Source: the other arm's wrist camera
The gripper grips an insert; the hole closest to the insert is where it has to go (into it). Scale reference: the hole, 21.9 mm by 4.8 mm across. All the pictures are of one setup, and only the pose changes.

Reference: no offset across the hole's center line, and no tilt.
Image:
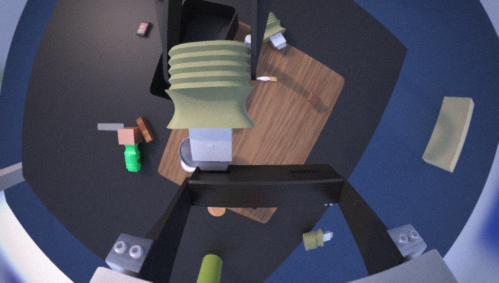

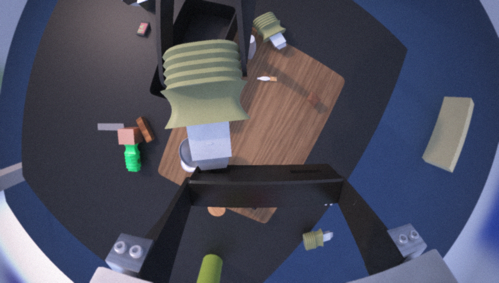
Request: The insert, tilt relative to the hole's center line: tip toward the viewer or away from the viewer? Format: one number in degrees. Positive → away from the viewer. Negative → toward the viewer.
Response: -5.8
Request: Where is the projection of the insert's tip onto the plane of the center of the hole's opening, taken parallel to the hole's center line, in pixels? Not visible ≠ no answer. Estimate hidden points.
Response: (214, 172)
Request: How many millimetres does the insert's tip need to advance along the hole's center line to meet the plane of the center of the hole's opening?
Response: 2.8 mm

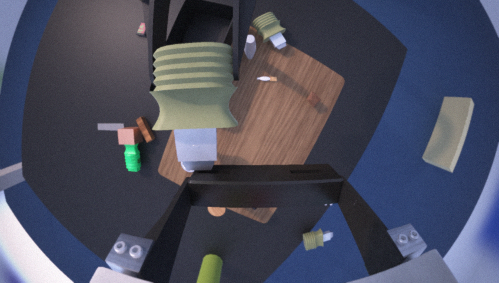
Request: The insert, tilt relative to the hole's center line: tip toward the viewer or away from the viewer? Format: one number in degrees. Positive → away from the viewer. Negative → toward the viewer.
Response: 0.0
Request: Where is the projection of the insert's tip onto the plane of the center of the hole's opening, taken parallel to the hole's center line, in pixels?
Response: (199, 171)
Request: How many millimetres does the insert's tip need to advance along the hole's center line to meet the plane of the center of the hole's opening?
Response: 1.7 mm

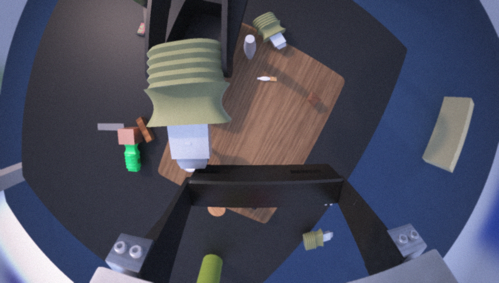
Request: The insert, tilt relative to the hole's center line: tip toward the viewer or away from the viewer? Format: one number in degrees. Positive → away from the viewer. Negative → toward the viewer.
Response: -2.7
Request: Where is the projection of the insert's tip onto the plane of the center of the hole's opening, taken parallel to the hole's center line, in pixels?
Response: (194, 172)
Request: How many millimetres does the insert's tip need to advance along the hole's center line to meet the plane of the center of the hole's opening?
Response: 3.5 mm

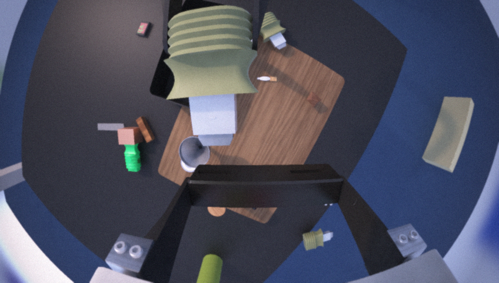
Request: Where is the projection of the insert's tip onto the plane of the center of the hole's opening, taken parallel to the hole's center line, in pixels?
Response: (218, 174)
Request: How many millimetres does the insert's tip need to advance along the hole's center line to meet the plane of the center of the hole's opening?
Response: 19.8 mm

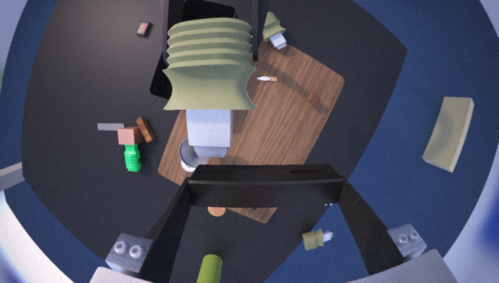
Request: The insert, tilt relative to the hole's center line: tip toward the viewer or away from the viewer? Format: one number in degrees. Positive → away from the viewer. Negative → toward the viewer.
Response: 0.9
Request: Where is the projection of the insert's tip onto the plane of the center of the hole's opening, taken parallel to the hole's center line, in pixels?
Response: (212, 174)
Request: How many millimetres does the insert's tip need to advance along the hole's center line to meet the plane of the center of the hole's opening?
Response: 12.8 mm

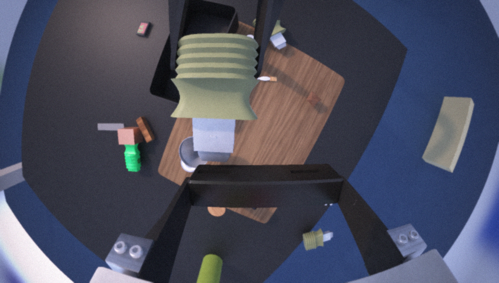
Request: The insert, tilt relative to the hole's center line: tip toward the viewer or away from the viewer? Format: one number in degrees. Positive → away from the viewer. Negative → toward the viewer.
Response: 0.8
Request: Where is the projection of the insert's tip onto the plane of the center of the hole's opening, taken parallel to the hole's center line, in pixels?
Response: (215, 170)
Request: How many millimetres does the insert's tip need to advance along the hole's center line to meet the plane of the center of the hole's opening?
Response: 6.9 mm
